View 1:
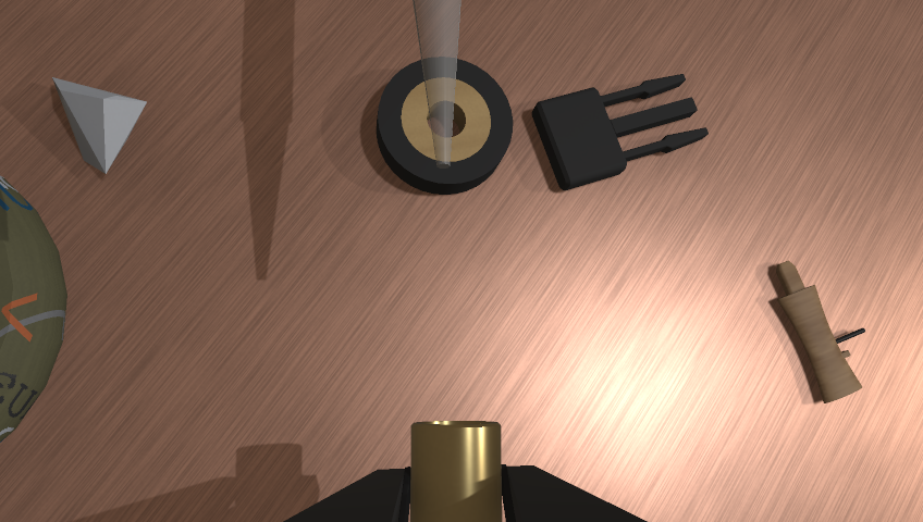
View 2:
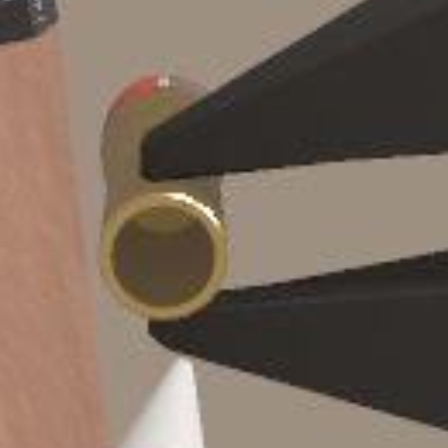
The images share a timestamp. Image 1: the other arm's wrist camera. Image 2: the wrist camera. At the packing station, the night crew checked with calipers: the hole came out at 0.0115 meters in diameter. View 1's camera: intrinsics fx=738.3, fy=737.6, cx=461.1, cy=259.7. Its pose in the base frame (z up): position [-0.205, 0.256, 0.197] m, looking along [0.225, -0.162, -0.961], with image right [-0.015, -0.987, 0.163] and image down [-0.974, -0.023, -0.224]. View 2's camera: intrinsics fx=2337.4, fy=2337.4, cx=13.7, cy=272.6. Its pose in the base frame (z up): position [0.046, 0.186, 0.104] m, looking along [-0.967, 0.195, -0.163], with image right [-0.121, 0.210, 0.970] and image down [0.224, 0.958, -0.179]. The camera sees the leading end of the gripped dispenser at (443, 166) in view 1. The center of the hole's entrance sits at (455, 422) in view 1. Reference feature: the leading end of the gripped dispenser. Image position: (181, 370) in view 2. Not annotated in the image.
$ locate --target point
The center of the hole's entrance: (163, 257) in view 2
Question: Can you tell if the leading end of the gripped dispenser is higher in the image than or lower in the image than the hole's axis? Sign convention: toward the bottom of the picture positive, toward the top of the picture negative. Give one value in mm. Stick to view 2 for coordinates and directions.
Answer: 1.8

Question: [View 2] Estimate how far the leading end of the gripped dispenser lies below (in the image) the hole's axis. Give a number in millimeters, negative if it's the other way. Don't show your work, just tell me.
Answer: 1.8

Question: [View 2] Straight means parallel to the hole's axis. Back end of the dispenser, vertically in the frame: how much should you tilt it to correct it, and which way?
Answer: 2°, up

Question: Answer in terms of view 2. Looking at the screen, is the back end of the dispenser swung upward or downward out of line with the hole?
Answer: downward
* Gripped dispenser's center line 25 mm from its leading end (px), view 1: (438, 31)
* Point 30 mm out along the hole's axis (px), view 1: (455, 237)
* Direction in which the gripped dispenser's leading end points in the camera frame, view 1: [0.04, 0.97, -0.24]
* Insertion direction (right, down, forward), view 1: [0.01, 0.99, -0.17]
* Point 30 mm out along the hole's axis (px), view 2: (162, 321)
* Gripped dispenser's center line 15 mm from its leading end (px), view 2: (169, 421)
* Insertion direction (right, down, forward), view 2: [0.06, -0.21, 0.98]
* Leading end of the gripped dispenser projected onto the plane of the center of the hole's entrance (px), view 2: (178, 273)
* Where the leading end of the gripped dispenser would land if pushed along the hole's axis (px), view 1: (443, 423)
